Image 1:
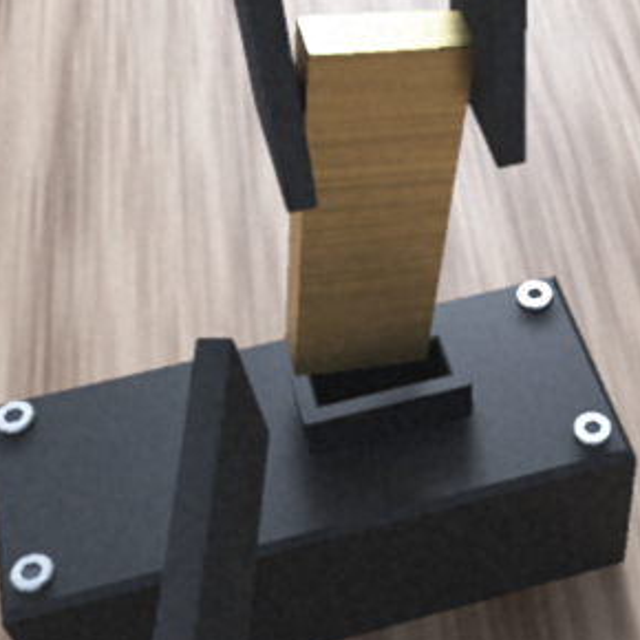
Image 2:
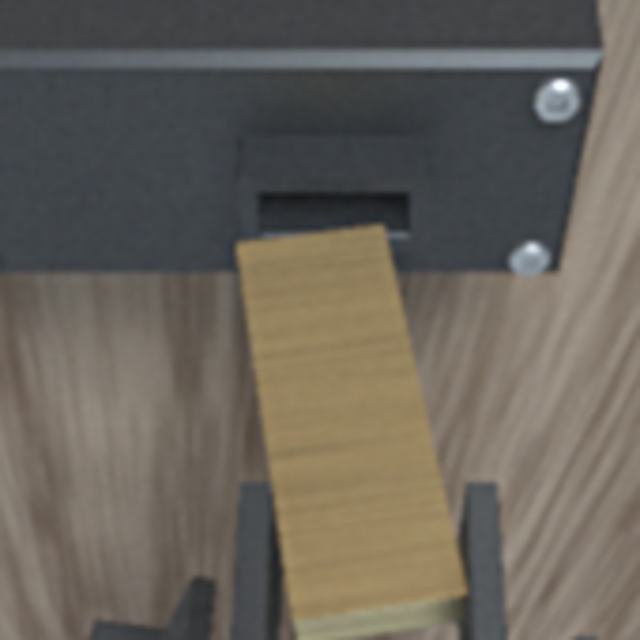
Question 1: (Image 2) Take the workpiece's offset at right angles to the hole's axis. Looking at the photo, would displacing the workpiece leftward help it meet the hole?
No
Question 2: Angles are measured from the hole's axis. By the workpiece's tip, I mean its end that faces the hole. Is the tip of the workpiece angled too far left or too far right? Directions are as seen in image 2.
Too far left
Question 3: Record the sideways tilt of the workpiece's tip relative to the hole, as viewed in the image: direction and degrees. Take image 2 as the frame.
Left, 10°
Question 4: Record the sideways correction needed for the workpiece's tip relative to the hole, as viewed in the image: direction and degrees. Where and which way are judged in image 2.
Right, 10°
